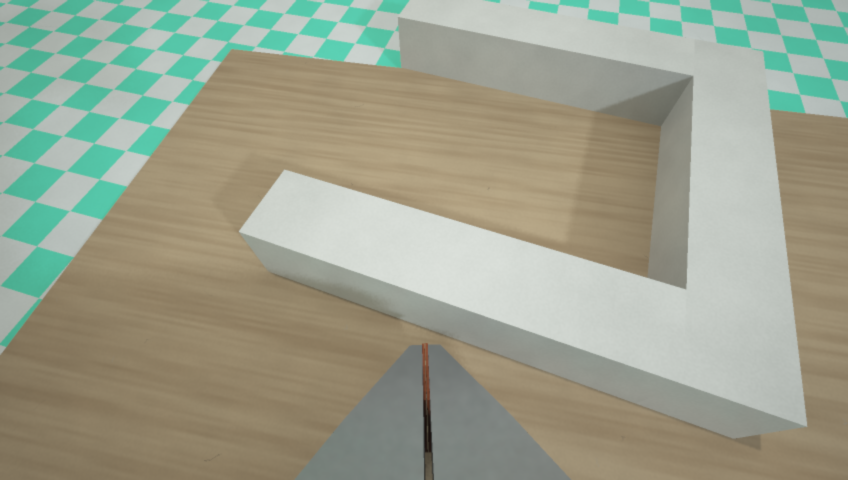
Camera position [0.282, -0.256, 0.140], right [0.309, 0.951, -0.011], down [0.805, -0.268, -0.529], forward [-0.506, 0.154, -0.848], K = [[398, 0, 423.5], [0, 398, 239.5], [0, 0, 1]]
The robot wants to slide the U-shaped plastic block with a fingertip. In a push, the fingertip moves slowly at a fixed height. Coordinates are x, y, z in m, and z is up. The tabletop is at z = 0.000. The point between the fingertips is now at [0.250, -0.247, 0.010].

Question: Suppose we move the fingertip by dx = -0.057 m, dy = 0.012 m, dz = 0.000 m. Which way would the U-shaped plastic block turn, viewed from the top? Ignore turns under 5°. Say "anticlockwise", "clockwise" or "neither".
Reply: clockwise

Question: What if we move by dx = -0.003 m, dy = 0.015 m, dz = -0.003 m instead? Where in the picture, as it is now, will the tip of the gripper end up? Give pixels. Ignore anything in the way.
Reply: [465, 345]

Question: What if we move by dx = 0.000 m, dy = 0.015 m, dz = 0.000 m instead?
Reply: [469, 352]

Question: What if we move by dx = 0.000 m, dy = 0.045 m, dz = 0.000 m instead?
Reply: [552, 324]

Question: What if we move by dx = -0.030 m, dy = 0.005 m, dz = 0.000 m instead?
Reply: [413, 282]
